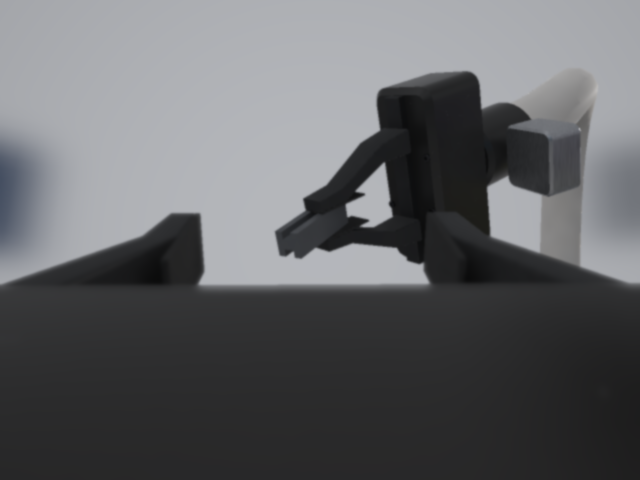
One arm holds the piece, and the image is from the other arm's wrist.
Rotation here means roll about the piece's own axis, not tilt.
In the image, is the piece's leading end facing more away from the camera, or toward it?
toward
